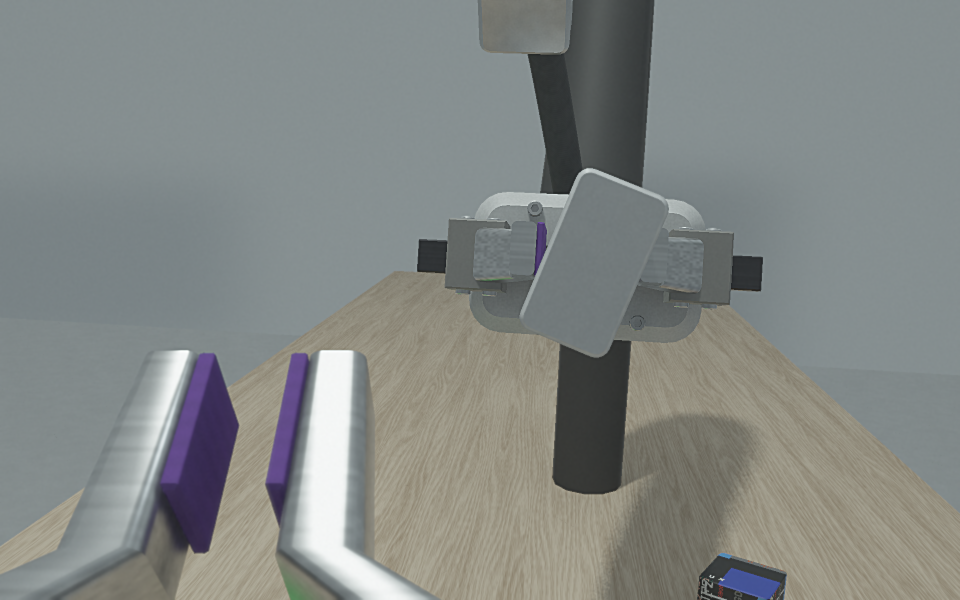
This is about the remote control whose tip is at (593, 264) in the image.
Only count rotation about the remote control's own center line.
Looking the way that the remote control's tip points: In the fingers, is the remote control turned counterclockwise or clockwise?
Counterclockwise
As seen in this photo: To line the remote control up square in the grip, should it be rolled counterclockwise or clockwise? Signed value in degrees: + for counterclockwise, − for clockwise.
19
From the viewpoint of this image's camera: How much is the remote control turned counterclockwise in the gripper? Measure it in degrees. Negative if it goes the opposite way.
-19
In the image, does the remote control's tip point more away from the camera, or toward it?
Toward
